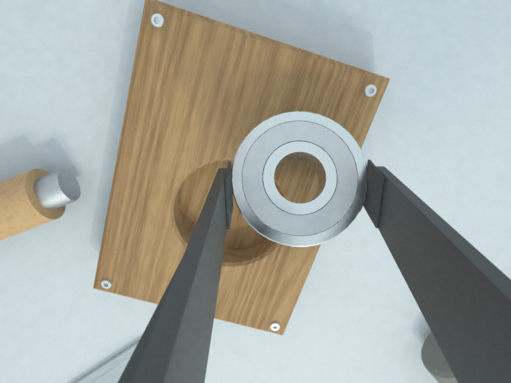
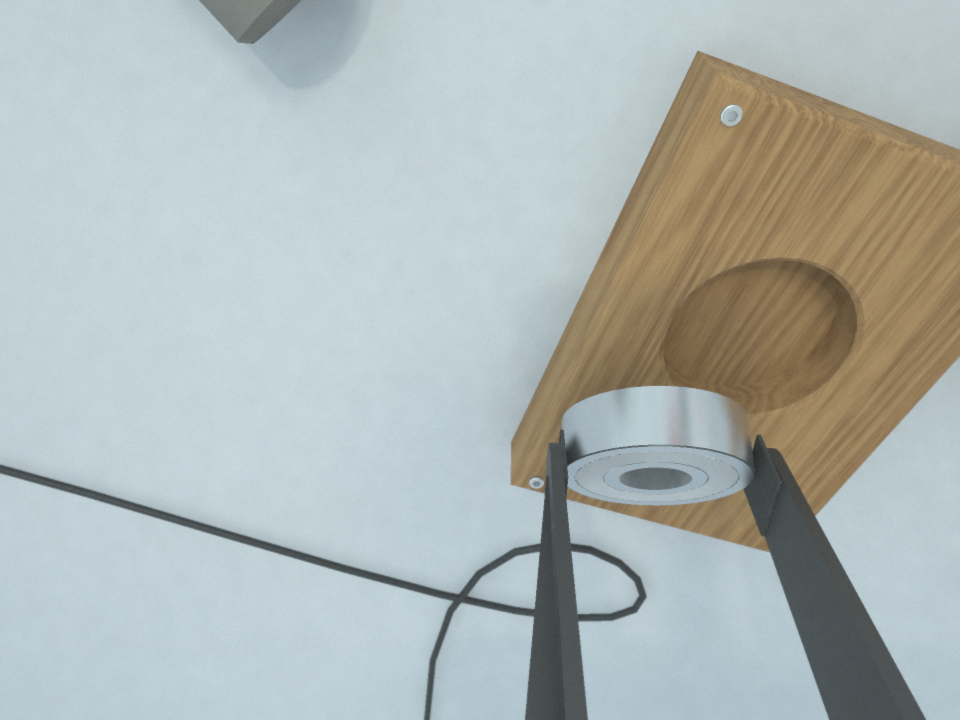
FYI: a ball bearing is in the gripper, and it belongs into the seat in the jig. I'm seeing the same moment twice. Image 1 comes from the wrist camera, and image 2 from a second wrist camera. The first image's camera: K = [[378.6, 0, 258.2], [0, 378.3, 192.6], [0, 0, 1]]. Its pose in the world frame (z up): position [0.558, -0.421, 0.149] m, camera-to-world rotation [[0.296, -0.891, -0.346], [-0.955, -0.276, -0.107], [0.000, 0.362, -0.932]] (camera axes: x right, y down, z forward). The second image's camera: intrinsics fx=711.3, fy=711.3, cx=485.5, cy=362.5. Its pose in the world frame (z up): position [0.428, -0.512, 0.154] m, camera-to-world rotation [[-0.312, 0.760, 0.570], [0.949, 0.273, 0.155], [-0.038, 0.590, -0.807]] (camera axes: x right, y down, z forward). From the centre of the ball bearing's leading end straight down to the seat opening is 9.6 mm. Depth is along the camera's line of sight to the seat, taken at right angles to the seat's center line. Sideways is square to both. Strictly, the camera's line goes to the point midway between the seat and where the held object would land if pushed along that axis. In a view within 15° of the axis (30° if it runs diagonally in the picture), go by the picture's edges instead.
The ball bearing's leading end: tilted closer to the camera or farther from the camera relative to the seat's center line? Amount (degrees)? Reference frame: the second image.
24° closer
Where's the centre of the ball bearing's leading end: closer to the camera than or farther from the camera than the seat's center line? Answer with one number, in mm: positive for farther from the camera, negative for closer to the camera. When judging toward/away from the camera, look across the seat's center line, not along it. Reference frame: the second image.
5.0
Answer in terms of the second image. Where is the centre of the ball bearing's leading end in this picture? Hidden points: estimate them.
x=652, y=424
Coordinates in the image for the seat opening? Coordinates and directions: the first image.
x=229, y=215
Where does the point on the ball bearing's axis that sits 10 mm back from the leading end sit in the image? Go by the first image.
x=298, y=178
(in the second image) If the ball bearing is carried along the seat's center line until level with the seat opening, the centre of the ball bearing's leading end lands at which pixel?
x=646, y=398
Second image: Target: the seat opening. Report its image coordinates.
x=759, y=346
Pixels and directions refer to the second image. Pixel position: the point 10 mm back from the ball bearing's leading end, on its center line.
x=654, y=465
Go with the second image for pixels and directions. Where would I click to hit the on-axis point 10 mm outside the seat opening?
x=772, y=372
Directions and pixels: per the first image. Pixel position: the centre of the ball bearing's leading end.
x=295, y=182
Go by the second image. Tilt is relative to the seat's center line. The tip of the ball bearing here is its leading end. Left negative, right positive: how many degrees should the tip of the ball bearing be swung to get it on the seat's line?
-12°
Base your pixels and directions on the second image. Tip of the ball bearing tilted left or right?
Right
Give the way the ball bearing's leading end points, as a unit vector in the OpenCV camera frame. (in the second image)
[0.06, -0.89, 0.45]
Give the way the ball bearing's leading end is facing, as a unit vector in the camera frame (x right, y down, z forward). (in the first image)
[-0.02, 0.10, 0.99]
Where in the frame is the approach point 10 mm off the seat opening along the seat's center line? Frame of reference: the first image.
x=227, y=227
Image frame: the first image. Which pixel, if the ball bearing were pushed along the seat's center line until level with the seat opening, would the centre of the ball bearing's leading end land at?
x=292, y=173
